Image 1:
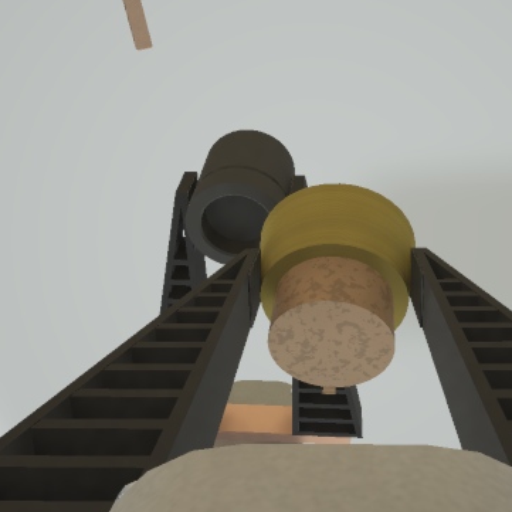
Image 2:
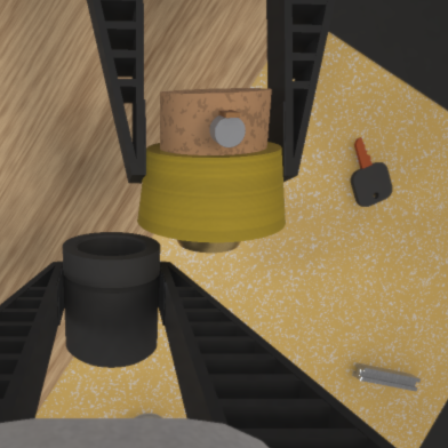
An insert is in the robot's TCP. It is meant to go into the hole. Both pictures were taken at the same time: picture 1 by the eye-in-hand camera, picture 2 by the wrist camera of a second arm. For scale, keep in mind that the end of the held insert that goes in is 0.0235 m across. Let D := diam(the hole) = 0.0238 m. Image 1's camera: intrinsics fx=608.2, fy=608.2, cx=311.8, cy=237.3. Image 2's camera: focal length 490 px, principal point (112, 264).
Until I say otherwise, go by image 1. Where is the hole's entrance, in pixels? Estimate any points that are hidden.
(236, 227)

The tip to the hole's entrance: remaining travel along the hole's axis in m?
0.0007 m

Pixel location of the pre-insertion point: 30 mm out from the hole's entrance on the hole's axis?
(222, 286)

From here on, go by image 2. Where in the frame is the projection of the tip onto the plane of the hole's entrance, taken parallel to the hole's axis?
(208, 244)

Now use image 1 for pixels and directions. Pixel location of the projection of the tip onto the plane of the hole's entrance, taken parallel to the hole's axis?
(338, 230)

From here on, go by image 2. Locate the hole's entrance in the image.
(111, 244)

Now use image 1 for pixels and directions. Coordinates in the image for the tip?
(338, 231)

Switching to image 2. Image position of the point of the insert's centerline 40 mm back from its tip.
(213, 122)

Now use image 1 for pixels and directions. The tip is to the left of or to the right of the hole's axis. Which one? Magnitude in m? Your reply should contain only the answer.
right, 0.0333 m

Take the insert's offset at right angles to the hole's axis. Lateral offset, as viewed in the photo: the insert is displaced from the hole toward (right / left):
Right

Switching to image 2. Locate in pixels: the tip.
(208, 242)

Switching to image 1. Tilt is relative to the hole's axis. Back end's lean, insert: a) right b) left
b

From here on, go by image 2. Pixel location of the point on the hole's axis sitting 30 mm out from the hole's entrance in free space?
(111, 156)
